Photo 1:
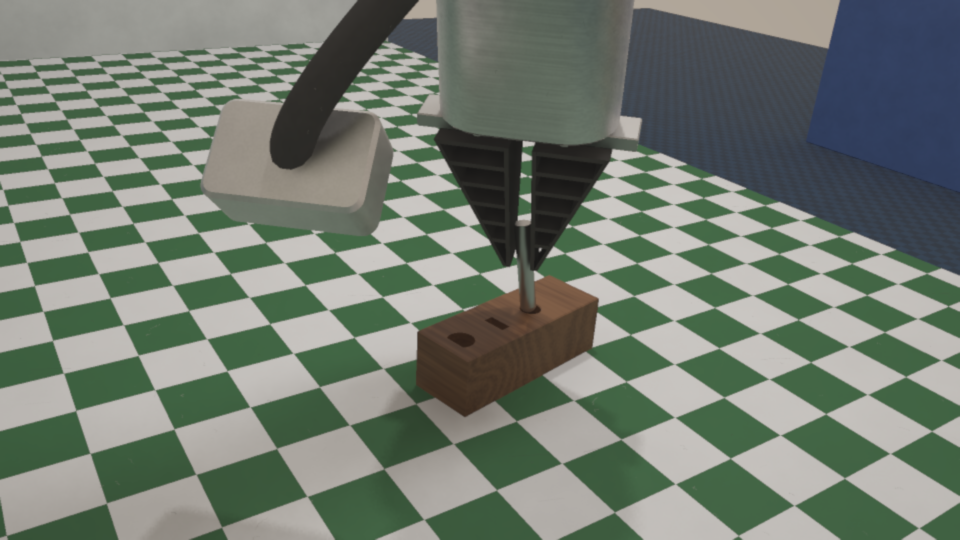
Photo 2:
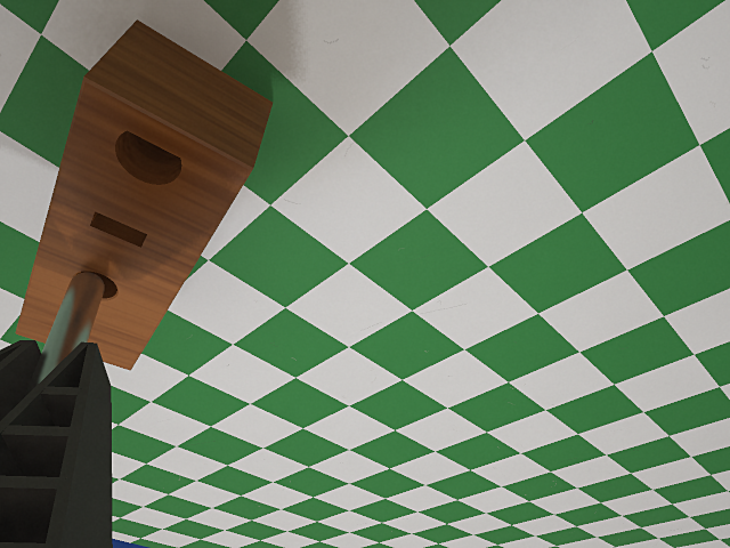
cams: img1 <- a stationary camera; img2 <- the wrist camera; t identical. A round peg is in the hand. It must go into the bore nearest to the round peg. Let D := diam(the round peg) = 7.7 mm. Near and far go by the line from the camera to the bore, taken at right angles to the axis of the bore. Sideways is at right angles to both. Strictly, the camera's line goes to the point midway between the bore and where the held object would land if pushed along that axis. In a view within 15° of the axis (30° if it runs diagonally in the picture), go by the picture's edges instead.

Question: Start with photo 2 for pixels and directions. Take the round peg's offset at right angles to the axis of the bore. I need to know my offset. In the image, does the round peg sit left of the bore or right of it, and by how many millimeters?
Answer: Left of it, 1.9 mm
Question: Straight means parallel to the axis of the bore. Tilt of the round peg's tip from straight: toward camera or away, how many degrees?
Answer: Away, 5°
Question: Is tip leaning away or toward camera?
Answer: away
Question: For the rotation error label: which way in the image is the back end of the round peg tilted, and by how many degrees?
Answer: Right, 6°
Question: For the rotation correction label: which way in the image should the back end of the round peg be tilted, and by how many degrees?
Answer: Left, 6°
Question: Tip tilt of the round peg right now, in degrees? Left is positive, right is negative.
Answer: +6°
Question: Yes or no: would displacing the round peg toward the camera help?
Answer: No
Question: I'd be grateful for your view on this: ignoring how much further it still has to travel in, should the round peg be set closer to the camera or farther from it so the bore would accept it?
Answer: farther
